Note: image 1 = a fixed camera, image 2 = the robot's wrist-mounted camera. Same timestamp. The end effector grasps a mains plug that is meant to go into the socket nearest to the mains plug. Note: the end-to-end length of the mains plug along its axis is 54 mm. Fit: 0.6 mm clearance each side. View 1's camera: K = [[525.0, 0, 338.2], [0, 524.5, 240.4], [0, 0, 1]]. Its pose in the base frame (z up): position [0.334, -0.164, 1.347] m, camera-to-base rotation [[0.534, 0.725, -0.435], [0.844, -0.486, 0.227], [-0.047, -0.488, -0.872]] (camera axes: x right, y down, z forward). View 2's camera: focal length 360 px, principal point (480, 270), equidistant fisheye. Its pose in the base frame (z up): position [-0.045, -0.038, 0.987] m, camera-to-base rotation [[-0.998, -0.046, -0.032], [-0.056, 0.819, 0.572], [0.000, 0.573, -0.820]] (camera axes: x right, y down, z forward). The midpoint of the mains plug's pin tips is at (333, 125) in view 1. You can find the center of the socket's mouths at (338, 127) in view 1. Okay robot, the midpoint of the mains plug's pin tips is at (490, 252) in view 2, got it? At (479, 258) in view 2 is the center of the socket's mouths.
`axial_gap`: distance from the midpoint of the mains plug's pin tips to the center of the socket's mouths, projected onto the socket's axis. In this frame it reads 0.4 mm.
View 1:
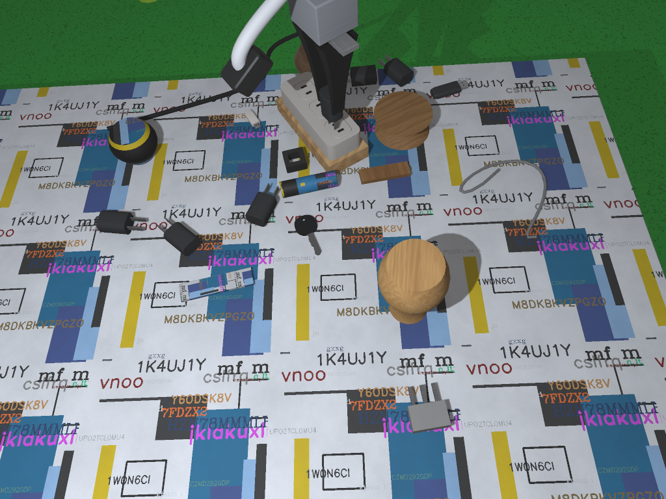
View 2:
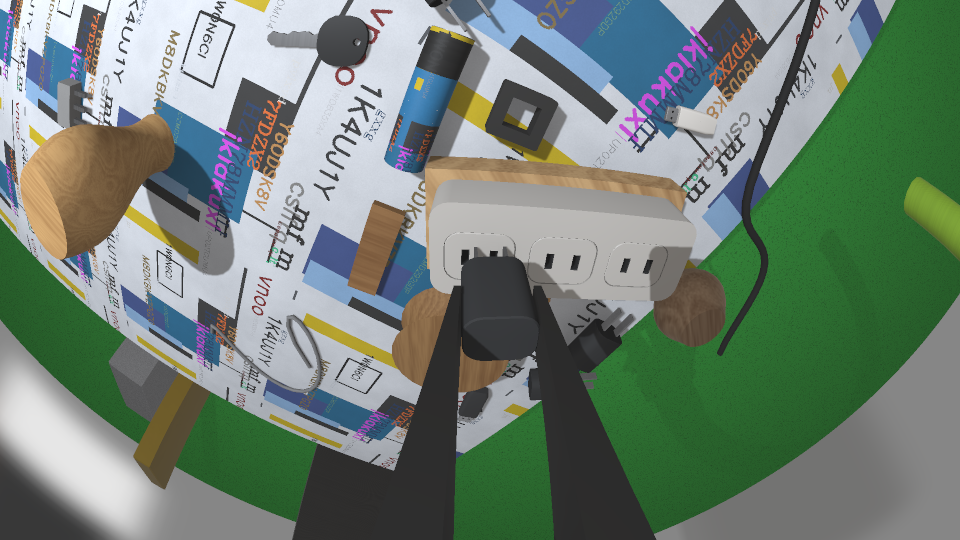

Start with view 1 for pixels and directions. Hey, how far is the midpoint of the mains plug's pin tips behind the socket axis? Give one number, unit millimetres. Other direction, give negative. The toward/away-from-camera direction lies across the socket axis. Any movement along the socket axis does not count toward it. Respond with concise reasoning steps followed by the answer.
View 1: leading end at (333, 125), socket at (338, 127)
View 2: leading end at (490, 252), socket at (479, 258)
Let g be the gap along the axis, d the offset away from view 1's camera, and s the offset to the right in view 1
s ≈ -5.3 mm
In view 1 it looks 2.0 mm out along the axis: 0.66 g + 0.75 d = 2.0
In view 2 it looks 4.8 mm across the axis (right is positive): 0.85 d - 0.53 s = 4.8
Solving: g = 0.4 mm, d = 2.3 mm
Final answer: +2.3
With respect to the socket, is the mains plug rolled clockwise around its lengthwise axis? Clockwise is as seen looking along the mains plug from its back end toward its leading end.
no
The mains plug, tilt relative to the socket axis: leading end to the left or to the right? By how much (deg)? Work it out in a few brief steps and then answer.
Leading end at (333, 125)
10 mm back along its center line: (333, 119)
If it were straight, that would be at (333, 120)
The difference has a component of 0.2 px to the left
At about 0.82 px/mm, that's 0.2 / 0.82 = 0.2 mm
Its back end leans asin(0.2 / 10) = 1° that way, so its leading end points to the right
Final answer: 1 deg right
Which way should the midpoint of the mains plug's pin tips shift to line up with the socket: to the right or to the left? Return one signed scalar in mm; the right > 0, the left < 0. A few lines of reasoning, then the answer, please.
Leading end at (333, 125), socket at (338, 127)
Gap along the axis ≈ 0.4 mm
Pushed straight in, it lands at (333, 125)
Its miss has a component of 4.3 px to the left
Scale that way ≈ 0.81 px/mm
Offset = 4.3 / 0.81 = 5.3 mm
Final answer: +5.3
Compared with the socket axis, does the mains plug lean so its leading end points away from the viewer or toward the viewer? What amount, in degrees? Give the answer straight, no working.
2 deg toward
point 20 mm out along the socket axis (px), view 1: (337, 115)
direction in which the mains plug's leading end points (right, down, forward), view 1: [0.07, 0.52, 0.85]
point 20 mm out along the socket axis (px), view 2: (479, 285)
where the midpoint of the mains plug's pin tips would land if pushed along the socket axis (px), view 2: (489, 251)
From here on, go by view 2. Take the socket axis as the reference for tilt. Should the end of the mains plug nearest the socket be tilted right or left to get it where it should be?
right
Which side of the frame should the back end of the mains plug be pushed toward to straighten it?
Left
